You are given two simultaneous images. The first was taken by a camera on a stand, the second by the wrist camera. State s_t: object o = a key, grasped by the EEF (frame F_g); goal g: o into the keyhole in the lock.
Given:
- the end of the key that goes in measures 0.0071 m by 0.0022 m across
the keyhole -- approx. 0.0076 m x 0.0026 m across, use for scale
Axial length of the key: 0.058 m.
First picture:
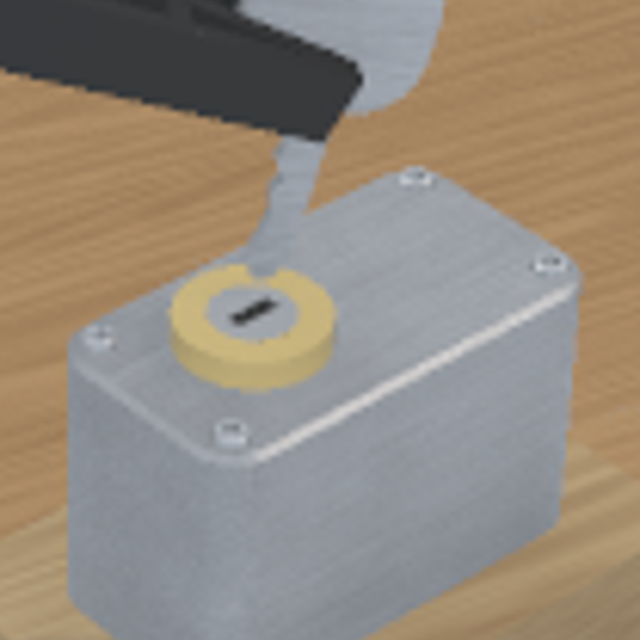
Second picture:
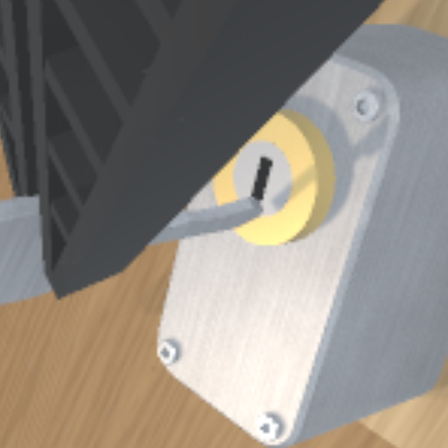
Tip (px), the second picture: (258, 208)
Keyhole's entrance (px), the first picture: (252, 312)
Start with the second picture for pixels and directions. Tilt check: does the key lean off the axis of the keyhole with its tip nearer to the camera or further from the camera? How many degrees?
Nearer, 12 degrees
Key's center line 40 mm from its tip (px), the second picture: (42, 248)
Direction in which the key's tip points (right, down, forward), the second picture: [0.89, -0.18, 0.41]
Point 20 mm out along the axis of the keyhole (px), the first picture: (256, 195)
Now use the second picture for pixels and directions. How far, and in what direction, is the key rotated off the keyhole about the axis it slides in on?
32 degrees clockwise
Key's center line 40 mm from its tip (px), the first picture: (328, 49)
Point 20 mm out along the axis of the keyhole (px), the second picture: (177, 190)
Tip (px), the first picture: (257, 273)
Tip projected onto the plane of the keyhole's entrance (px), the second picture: (270, 206)
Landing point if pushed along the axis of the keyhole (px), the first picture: (257, 291)
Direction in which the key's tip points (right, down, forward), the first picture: [-0.21, 0.76, 0.62]
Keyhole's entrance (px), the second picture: (261, 178)
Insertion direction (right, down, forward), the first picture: [0.00, 0.81, 0.58]
